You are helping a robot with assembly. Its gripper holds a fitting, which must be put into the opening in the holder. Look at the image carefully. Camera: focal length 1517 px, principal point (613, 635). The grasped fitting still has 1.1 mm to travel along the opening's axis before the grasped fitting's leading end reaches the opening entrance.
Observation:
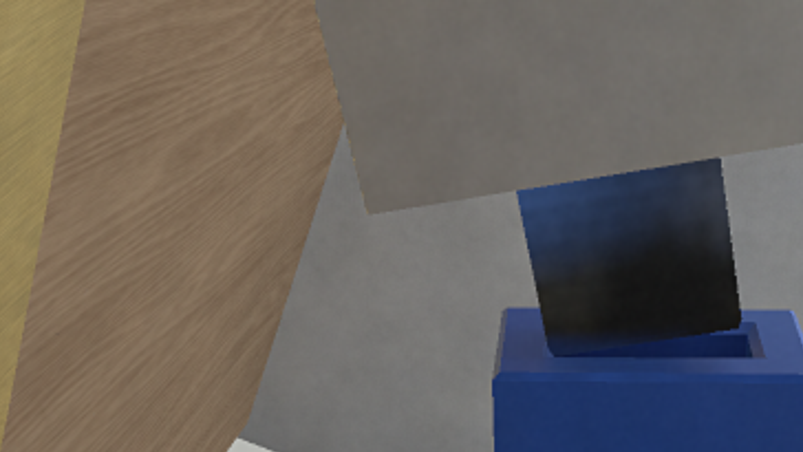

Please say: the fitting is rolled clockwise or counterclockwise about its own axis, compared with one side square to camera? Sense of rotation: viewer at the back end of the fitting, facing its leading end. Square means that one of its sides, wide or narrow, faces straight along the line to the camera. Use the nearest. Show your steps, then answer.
Across its leading end, its midline runs from (557, 343) to (736, 315)
Square to the camera, that would run from (557, 345) to (736, 313)
So it's rolled about 4° clockwise
Answer: clockwise

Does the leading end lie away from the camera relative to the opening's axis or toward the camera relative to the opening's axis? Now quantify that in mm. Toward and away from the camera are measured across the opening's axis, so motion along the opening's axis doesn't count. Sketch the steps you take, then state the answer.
Leading end at (646, 329), opening at (652, 339)
Gap along the axis ≈ 1.1 mm
Pushed straight in, it lands at (645, 348)
Its miss has a component of 9.4 px toward the camera
Scale that way ≈ 5.81 px/mm
Offset = 9.4 / 5.81 = 1.6 mm
Answer: toward, 1.6 mm

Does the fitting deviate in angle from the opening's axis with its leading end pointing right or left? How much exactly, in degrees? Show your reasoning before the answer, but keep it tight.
Leading end at (646, 329)
10 mm back along its center line: (617, 157)
If it were straight, that would be at (651, 154)
The difference has a component of 33.2 px left
At about 18.17 px/mm, that's 33.2 / 18.17 = 1.8 mm
Its back end leans asin(1.8 / 10) = 10° that way, so its leading end points right
Answer: right, 10°
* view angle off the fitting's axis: 71°
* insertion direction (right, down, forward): [-0.01, 0.86, 0.51]
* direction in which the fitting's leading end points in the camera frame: [0.17, 0.85, 0.51]
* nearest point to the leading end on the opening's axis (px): (653, 320)
